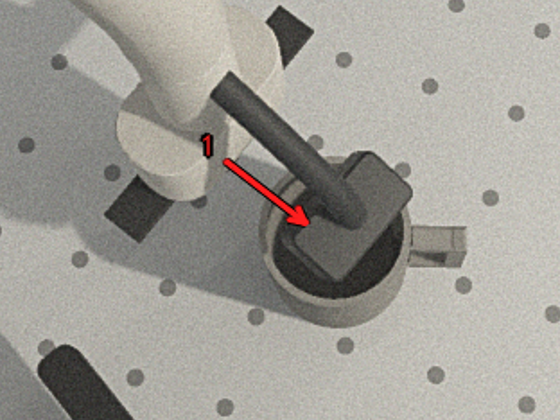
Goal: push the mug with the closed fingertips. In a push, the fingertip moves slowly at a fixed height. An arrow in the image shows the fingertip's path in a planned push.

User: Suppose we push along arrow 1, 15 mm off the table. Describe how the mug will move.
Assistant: It slides along with almost no turn.

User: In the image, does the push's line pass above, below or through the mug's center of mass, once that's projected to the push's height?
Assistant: Through it

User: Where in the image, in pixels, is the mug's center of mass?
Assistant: (349, 248)

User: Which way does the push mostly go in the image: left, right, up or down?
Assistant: right

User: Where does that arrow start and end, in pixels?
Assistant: From (226, 161) to (305, 222)
